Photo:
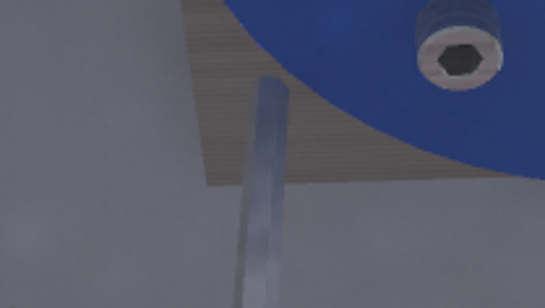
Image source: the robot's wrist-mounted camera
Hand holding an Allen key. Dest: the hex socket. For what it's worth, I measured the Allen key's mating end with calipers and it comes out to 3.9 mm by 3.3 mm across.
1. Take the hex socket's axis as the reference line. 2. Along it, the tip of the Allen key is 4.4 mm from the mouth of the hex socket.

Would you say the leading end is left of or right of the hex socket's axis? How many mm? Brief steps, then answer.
Leading end at x=270, y=87, hex socket at x=460, y=61
Gap along the axis ≈ 4.4 mm
Pushed straight in, it lands at x=272, y=57
Its miss has a component of 188.2 px left
Scale that way ≈ 9.84 px/mm
Offset = 188.2 / 9.84 = 19.1 mm
Final answer: left, 19.1 mm
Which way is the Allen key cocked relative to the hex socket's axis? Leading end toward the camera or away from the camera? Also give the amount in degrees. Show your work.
Leading end at x=270, y=87
20 mm back along its center line: x=259, y=243
If it were straight, that would be at x=259, y=243
The difference has a component of 0.0 px away from the camera
At about 7.65 px/mm, that's 0.0 / 7.65 = 0.0 mm
Its back end leans asin(0.0 / 20) = 0° that way
Final answer: 0°
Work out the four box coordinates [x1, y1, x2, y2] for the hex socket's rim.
[438, 45, 482, 76]
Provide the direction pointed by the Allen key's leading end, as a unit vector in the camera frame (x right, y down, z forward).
[0.00, -0.58, 0.82]
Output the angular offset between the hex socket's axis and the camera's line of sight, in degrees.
42°
